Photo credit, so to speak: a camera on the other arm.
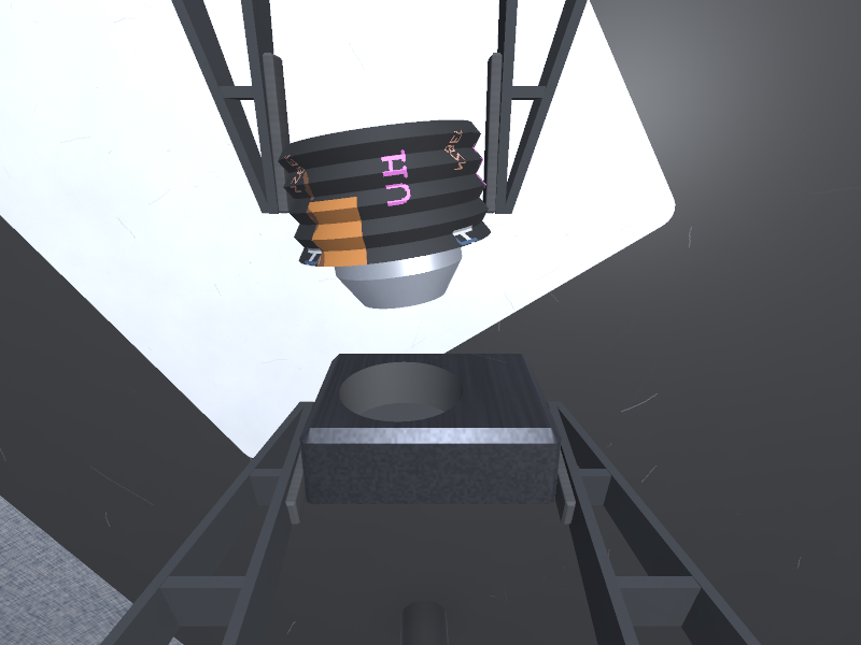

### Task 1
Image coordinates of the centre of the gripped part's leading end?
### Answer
(404, 296)

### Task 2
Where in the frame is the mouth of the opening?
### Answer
(401, 388)

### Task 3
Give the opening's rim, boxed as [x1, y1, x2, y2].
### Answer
[339, 362, 462, 421]

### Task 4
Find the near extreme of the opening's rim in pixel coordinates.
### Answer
(401, 421)

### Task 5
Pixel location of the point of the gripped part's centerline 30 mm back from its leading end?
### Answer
(380, 144)

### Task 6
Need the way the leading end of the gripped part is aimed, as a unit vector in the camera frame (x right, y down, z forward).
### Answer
[0.13, 0.95, 0.28]

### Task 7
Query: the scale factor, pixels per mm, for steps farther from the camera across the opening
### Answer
2.2

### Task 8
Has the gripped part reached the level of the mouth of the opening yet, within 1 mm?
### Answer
No

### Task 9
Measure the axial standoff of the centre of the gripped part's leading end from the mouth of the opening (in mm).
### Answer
19.9 mm

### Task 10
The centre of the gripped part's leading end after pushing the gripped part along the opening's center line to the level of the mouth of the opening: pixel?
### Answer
(405, 382)

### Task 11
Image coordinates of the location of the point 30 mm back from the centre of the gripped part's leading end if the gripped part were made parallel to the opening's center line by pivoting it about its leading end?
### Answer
(401, 143)

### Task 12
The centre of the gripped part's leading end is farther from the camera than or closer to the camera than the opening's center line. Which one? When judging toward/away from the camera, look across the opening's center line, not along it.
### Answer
Farther

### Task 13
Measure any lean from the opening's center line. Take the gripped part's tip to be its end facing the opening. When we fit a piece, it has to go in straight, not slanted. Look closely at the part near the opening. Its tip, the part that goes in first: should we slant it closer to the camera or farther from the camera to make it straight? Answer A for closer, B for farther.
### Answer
B

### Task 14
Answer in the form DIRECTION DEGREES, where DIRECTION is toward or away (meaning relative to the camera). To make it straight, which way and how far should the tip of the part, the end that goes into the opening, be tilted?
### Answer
away 5

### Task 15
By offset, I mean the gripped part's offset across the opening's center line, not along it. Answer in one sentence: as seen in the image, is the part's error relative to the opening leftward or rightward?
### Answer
Its error is rightward.

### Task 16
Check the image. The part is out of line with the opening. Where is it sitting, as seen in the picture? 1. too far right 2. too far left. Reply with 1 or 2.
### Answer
1

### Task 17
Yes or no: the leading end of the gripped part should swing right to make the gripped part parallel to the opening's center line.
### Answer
No
